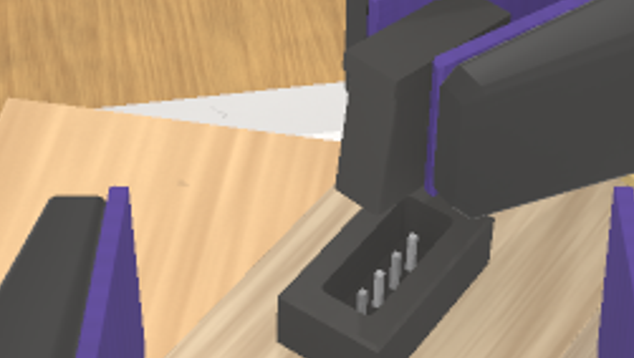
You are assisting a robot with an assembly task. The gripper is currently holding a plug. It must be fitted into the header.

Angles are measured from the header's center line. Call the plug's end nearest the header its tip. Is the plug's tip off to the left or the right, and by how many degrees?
The left, 4°

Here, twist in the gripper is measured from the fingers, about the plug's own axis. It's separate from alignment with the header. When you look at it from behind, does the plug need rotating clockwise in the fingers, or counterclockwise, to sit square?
clockwise

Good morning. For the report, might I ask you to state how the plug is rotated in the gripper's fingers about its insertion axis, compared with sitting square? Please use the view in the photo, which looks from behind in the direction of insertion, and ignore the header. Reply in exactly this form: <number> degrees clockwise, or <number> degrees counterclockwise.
14 degrees counterclockwise

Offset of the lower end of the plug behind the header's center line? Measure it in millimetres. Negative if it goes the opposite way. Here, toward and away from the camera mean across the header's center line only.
2

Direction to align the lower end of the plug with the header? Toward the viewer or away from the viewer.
toward

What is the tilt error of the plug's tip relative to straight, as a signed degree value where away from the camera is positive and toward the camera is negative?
-8°

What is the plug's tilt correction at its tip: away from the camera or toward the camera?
The tip needs 8° away from the camera.

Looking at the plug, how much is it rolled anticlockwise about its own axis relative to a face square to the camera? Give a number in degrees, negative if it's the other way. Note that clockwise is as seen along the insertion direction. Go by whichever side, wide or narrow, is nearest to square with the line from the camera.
-34

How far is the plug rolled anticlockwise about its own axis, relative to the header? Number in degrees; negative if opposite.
-8
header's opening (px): (388,253)
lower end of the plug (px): (405,170)
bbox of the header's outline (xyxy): [318, 194, 456, 317]
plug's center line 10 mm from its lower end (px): (420,87)
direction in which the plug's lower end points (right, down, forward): [-0.12, 0.79, 0.60]
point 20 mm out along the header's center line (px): (399,108)
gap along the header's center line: 10 mm
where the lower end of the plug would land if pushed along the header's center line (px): (400,240)
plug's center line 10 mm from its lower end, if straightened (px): (411,95)
